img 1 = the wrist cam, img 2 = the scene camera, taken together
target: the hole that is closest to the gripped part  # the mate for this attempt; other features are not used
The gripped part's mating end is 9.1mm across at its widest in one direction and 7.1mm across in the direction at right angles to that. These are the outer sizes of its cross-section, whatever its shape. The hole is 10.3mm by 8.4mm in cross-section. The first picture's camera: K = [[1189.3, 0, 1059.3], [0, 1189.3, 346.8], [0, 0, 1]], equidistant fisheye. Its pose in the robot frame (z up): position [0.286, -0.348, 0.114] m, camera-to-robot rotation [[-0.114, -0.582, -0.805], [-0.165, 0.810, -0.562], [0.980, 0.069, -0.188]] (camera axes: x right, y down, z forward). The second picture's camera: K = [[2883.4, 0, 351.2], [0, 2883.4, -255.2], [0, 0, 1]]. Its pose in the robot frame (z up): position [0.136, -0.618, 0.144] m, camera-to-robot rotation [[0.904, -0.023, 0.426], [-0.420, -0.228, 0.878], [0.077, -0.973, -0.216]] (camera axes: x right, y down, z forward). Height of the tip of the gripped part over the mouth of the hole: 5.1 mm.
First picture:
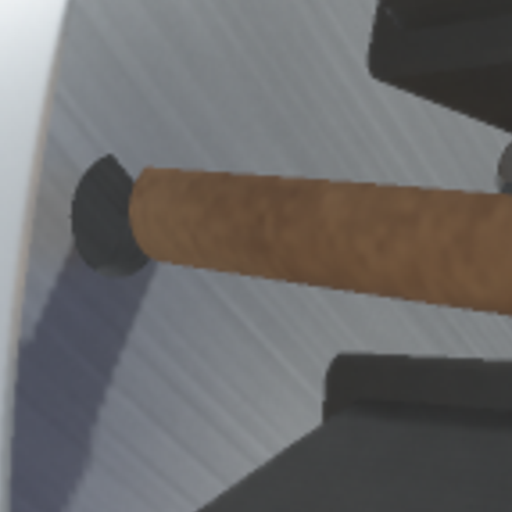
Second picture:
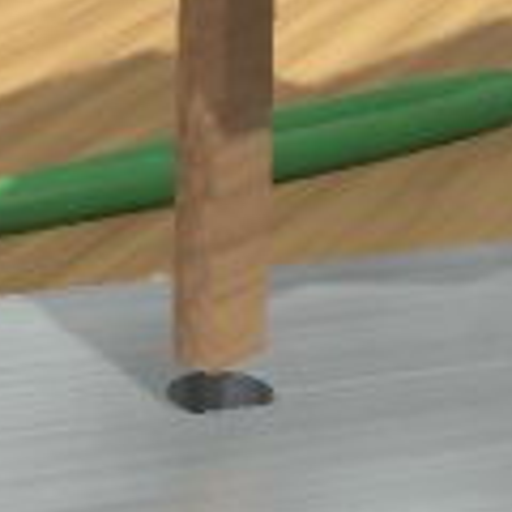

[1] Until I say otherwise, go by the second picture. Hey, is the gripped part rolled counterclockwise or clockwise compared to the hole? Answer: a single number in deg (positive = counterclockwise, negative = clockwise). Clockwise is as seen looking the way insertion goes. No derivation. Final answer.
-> 30
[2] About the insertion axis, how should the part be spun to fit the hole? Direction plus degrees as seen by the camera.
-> CW 30°
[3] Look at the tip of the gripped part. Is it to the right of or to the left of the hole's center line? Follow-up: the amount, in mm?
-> left, 0.4 mm
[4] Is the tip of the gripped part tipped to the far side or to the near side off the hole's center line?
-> near side
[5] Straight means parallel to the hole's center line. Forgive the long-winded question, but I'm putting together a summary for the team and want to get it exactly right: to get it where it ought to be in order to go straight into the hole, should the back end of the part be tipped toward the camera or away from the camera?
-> Toward
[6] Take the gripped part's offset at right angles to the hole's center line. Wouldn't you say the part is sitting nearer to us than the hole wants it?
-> Yes
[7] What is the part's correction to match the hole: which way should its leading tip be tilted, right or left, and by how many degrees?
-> Left, 3 degrees
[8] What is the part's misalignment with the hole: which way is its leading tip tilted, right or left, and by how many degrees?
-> Right, 3 degrees
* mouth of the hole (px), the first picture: [119, 215]
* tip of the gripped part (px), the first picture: [172, 207]
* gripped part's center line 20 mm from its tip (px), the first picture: [325, 223]
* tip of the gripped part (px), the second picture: [220, 354]
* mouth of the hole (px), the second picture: [221, 394]
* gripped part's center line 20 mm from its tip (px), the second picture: [224, 150]
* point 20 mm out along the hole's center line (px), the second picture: [235, 196]
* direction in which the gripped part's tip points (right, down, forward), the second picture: [-0.03, 0.98, 0.19]
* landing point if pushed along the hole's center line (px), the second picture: [216, 404]
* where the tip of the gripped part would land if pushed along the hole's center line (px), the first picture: [139, 207]
